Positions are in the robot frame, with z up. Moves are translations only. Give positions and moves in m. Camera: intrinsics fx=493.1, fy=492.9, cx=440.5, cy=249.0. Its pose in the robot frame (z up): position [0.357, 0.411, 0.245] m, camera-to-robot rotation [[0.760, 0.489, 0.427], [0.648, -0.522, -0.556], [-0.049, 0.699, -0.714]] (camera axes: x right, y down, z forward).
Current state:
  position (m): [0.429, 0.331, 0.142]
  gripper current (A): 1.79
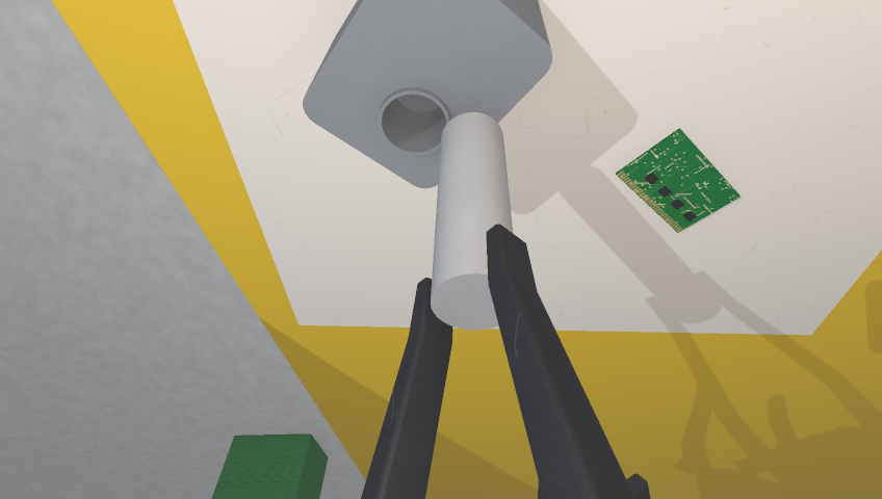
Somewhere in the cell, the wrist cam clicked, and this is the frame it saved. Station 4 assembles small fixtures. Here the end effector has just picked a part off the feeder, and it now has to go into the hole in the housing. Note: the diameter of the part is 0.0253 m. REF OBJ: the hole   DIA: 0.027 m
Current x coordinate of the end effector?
0.429 m
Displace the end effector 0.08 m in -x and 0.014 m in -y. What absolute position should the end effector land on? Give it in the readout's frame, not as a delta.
[0.349, 0.317, 0.142]
